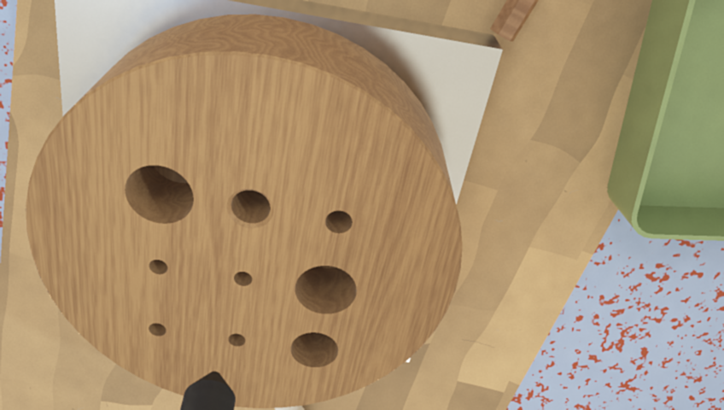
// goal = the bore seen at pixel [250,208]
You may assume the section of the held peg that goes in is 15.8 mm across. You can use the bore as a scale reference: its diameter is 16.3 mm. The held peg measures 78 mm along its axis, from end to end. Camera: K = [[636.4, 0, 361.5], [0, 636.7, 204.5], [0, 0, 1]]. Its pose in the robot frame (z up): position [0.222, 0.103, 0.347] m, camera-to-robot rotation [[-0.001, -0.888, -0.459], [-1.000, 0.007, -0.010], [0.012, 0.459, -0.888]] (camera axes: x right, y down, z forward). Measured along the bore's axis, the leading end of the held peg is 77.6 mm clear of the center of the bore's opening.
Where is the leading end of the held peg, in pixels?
(214, 375)
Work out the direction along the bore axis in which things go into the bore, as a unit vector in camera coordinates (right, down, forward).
[0.00, -0.52, 0.85]
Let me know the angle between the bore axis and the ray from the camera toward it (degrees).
33 deg
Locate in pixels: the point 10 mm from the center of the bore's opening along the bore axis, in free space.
(246, 221)
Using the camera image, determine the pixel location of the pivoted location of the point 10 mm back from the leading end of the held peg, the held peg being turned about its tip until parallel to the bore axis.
(208, 399)
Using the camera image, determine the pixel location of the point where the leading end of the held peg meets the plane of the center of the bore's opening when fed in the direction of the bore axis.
(250, 238)
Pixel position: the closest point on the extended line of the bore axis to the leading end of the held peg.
(212, 340)
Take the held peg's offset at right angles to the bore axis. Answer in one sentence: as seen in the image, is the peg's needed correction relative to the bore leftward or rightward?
Its needed correction is leftward.
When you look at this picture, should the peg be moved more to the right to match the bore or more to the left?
left
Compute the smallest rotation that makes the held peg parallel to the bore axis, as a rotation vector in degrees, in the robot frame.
[-2, 0, 0]
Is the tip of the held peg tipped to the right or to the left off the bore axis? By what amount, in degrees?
left, 2 deg
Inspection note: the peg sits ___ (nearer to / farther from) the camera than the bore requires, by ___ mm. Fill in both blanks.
Farther from, 14.5 mm
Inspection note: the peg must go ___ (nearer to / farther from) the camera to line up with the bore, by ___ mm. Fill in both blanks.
Nearer to, 14.5 mm
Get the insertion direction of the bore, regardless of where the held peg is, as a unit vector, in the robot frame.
[0.07, -0.01, -1.00]
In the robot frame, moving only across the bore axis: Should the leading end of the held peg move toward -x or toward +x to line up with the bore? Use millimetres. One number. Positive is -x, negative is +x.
-14.9
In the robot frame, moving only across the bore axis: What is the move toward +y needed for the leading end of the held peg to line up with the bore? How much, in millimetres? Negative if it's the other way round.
-1.1
